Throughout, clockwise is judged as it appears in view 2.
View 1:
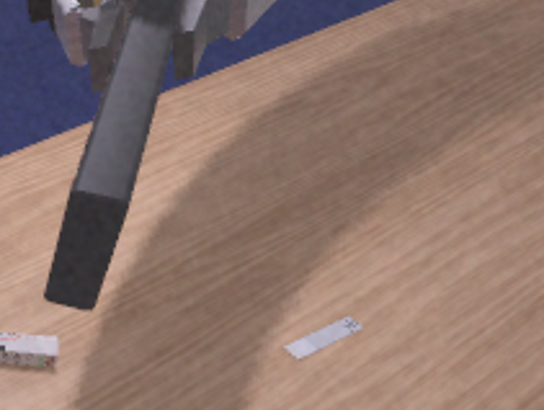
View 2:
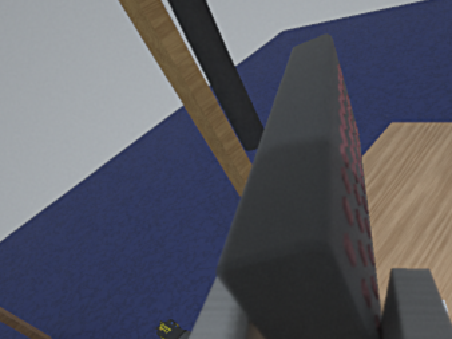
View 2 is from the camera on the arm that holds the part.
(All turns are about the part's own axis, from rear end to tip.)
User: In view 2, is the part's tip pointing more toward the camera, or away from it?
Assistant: Away

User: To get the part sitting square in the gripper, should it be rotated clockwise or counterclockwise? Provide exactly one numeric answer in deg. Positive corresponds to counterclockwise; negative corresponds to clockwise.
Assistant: -20

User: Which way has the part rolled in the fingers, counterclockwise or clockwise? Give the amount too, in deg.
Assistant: 20 degrees counterclockwise
